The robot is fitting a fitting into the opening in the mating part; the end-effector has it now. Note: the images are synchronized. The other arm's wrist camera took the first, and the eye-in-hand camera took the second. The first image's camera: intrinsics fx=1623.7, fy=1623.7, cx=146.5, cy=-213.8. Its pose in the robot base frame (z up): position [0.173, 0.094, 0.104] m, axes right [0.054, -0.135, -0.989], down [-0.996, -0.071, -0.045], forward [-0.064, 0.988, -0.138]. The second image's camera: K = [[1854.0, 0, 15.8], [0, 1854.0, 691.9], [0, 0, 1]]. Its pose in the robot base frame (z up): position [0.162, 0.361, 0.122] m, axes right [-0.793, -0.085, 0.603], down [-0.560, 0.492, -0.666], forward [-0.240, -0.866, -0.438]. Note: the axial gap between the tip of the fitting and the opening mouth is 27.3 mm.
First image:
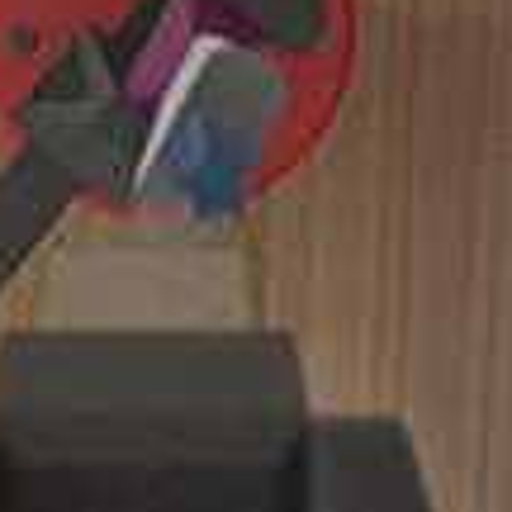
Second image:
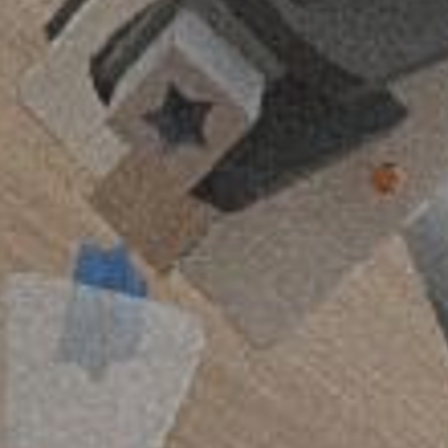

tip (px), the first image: (213, 188)
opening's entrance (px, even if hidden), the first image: (146, 347)
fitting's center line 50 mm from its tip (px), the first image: (193, 61)
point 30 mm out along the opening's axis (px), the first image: (146, 178)
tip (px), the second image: (109, 267)
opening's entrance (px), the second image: (179, 121)
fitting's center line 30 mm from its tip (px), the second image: (73, 445)
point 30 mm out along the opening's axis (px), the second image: (144, 242)
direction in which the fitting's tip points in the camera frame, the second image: [0.13, -0.61, 0.78]
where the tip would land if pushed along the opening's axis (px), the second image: (145, 156)
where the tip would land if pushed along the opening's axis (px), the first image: (233, 345)
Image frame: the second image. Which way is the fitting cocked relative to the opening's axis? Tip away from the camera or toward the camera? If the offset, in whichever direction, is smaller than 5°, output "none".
none
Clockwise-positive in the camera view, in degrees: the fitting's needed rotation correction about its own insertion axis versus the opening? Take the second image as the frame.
28°
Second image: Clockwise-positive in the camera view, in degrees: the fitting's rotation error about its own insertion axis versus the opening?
-28°
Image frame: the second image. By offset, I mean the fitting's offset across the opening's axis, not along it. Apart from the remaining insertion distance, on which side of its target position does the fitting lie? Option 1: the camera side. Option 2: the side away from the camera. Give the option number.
2
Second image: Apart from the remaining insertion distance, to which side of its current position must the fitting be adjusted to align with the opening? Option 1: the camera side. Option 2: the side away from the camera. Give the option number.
1
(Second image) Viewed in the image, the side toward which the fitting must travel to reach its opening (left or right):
Right
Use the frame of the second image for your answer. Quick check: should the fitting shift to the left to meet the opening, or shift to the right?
It should shift to the right.
